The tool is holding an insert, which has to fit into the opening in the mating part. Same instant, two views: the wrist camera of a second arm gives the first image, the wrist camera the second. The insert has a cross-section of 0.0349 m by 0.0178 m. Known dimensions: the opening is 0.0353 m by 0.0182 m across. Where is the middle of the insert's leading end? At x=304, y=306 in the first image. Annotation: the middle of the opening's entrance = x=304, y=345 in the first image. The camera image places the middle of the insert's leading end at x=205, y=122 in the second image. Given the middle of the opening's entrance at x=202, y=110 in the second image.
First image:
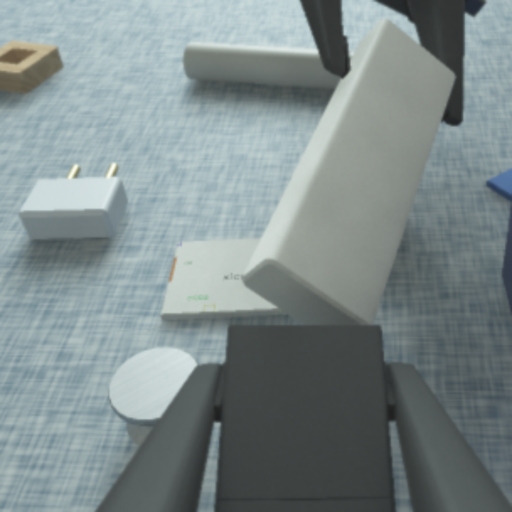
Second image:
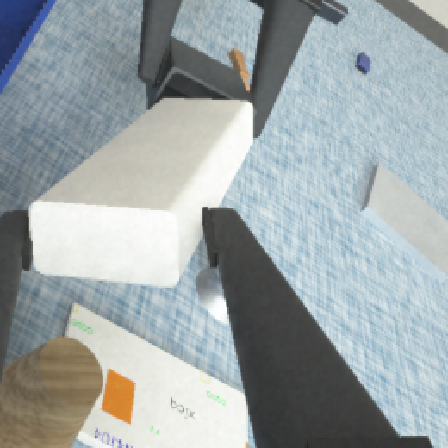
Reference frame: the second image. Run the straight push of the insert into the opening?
Not yet. Tilt the insert's tail end 14.8 degrees to the right and 12.5 degrees further from the camera, pivoting on its leading end. Turn it 32.2 degrees clockwise, as seen from its tail end. Then slide it straight in.

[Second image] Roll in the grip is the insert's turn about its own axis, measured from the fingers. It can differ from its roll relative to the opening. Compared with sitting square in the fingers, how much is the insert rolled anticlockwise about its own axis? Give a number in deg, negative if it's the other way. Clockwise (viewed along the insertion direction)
1.7
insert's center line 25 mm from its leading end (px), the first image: x=333, y=238
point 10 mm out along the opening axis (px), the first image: x=304, y=312
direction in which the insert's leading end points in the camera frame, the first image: [-0.32, 0.73, -0.61]
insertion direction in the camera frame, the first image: [0.01, 0.79, -0.61]
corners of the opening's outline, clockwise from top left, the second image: x=174, y=69, x=253, y=111, x=229, y=149, x=150, y=109
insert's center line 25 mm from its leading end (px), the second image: x=190, y=139
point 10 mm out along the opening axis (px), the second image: x=205, y=120
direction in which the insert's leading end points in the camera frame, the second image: [0.30, -0.19, 0.94]
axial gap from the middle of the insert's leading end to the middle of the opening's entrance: 11.7 mm
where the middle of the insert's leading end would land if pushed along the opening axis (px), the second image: x=202, y=110
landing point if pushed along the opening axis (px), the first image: x=304, y=345

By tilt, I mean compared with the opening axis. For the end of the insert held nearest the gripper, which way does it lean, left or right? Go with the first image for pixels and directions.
right

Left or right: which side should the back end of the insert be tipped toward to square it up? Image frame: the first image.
Left
